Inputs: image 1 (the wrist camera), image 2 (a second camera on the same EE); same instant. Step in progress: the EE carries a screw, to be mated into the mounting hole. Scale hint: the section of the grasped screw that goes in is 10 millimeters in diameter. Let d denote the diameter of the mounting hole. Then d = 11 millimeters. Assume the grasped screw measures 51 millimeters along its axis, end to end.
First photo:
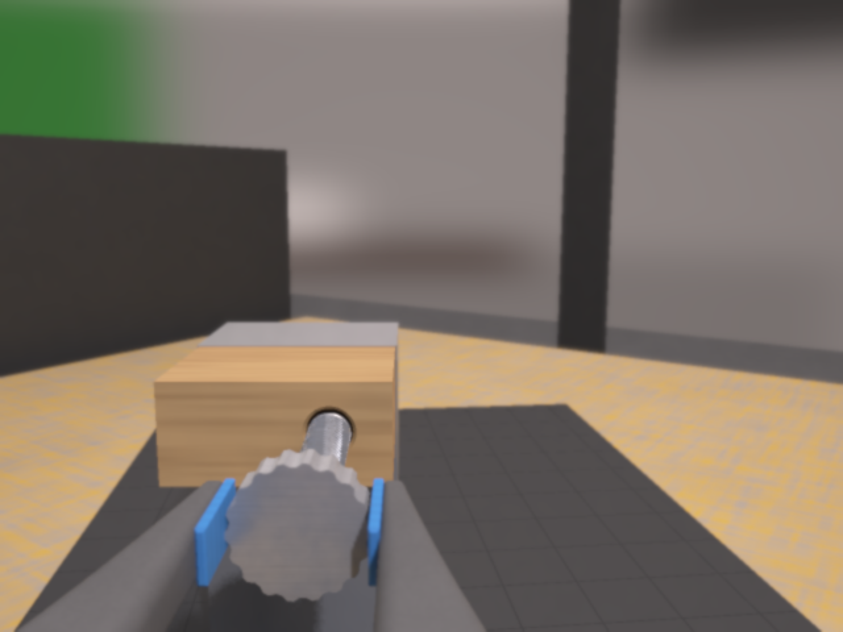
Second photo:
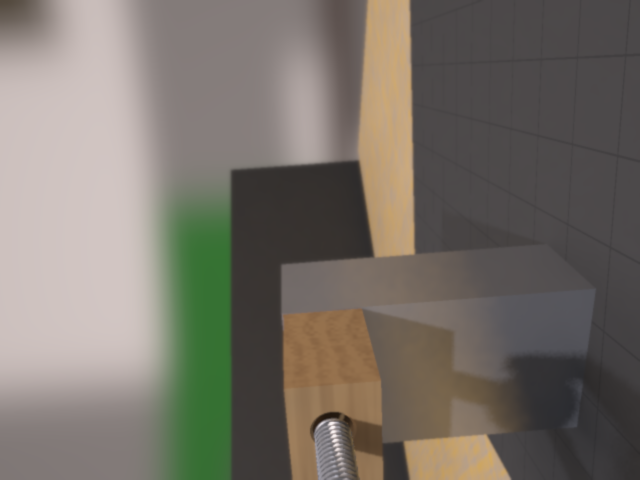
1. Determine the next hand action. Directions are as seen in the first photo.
It's lined up and straight, so slide it straight in.
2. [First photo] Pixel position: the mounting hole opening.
[329, 432]
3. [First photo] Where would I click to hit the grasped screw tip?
[329, 433]
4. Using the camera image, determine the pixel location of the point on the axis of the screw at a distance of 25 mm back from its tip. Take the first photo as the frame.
[317, 473]
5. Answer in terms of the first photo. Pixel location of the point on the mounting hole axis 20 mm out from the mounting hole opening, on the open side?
[319, 463]
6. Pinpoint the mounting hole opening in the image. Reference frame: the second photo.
[333, 430]
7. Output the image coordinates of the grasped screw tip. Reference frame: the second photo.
[332, 432]
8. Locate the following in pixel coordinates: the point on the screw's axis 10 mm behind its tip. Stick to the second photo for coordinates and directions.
[336, 460]
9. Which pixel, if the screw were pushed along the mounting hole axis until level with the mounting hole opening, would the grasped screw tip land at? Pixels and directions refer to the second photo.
[332, 429]
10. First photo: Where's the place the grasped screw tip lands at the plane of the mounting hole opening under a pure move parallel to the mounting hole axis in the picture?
[330, 431]
